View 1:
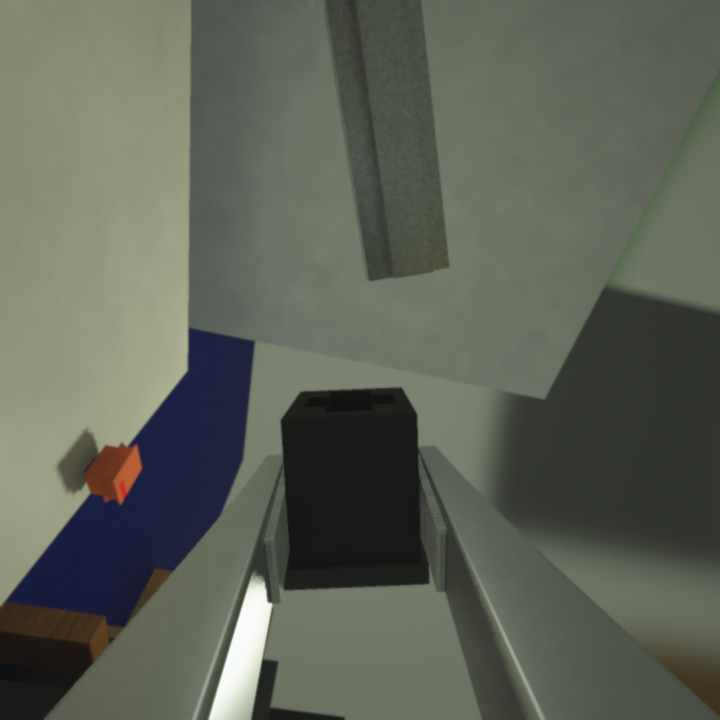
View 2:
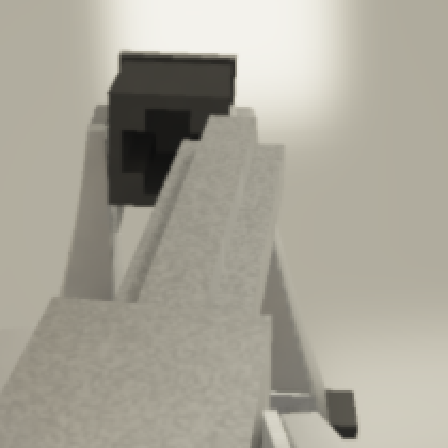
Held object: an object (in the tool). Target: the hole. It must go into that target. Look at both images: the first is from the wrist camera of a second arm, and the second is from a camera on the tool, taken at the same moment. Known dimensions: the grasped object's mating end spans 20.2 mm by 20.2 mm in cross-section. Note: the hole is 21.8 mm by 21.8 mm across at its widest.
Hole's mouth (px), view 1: [350, 400]
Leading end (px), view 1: [406, 273]
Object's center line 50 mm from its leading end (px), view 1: [376, 51]
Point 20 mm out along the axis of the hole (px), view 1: [346, 317]
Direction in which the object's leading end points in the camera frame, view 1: [0.16, 0.96, 0.25]
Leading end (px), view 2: [233, 162]
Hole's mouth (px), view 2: [166, 153]
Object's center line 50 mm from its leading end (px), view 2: [188, 311]
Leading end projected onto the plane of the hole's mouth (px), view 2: [234, 118]
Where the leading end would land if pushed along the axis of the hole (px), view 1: [409, 390]
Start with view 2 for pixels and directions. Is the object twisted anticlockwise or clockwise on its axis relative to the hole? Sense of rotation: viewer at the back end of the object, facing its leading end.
Anticlockwise
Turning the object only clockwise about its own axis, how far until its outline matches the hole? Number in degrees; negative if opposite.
3
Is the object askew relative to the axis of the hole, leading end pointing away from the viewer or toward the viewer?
Toward
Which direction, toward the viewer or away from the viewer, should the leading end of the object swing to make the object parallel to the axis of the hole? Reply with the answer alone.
Away
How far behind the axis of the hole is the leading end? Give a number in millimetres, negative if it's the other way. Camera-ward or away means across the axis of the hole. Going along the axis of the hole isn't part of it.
-11
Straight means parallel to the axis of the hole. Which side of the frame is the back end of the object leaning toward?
Left
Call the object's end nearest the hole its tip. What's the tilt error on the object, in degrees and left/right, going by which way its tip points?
6° right
